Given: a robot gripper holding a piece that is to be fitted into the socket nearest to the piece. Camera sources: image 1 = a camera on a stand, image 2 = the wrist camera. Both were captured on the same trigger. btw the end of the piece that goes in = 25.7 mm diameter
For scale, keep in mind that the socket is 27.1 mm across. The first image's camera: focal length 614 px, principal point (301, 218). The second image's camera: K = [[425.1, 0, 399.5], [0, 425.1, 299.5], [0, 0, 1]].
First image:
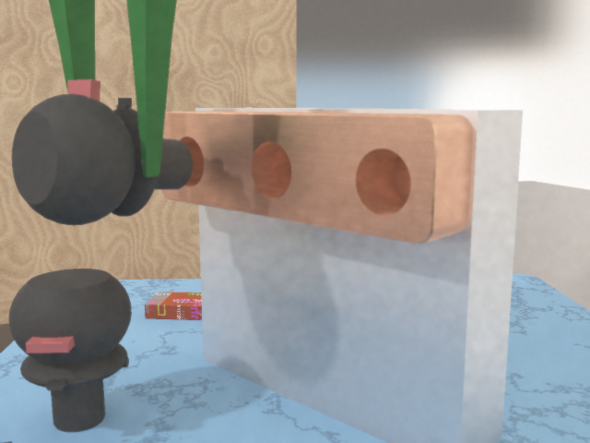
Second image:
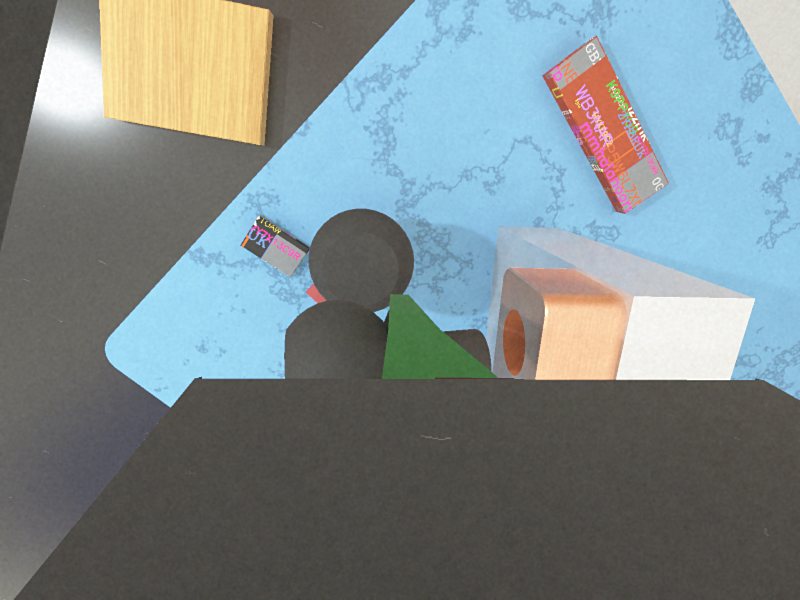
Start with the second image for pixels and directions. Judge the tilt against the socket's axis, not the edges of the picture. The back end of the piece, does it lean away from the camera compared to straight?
No
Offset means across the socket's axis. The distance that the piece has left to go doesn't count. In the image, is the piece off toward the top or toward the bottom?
Bottom
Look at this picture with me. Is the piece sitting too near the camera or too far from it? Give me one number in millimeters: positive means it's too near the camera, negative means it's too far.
-3.4 mm
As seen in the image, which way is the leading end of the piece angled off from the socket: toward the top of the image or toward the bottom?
top
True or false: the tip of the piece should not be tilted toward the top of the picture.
True
